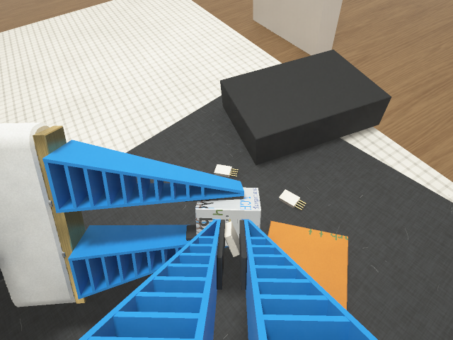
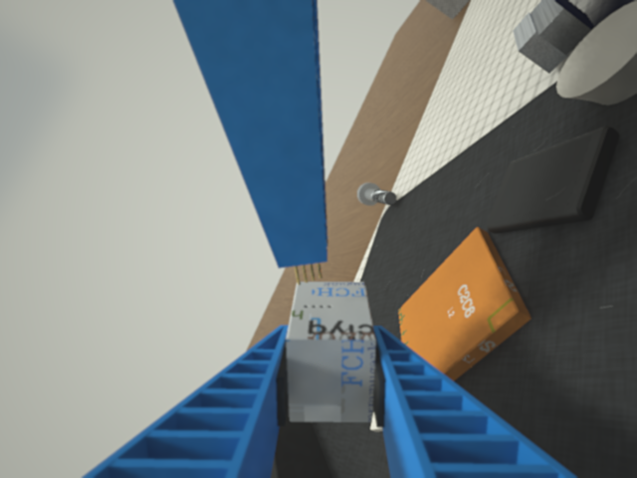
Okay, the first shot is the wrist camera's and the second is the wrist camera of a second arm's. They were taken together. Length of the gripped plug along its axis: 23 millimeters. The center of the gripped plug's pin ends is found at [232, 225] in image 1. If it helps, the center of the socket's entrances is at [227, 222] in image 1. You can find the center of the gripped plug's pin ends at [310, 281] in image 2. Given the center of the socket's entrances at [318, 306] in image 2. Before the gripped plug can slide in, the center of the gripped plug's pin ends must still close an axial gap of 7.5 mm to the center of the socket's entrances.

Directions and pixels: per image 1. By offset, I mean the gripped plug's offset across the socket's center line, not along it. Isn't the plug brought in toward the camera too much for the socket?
Yes
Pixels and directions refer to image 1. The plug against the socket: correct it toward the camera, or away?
away
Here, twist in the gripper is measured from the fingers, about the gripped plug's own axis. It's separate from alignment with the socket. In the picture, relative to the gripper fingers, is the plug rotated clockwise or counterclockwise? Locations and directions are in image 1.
It's rotated counterclockwise.
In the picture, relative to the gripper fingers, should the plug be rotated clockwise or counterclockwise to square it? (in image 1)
It should be rotated clockwise.
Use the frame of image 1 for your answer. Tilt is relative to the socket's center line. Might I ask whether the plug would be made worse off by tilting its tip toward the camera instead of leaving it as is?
No
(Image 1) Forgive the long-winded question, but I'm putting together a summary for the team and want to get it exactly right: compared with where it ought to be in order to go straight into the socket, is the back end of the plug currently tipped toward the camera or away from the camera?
Toward
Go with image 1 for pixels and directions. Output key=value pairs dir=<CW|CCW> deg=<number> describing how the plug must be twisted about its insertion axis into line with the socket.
dir=CW deg=23
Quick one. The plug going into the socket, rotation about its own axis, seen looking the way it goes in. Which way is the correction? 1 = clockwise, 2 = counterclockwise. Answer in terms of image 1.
1
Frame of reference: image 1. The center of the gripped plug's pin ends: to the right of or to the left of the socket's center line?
Right
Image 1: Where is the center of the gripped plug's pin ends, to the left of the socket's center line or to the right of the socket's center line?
Right
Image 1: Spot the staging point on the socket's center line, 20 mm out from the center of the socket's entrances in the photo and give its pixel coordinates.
[225, 243]
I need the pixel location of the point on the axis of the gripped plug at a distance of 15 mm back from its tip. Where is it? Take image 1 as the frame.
[232, 238]
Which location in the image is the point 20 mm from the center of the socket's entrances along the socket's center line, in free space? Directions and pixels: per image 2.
[317, 248]
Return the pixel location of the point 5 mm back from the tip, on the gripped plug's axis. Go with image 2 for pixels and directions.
[307, 266]
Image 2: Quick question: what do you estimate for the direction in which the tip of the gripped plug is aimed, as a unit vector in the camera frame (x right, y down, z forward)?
[0.15, 0.94, 0.31]
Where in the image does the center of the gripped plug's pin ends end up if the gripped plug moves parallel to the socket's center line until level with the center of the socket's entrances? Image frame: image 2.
[310, 301]
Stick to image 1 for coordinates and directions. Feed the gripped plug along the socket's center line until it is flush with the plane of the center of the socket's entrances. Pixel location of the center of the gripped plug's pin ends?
[232, 218]
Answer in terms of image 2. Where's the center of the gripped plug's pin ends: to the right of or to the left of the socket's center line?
Left
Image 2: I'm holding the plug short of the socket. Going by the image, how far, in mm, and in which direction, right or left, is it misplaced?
2.5 mm, left
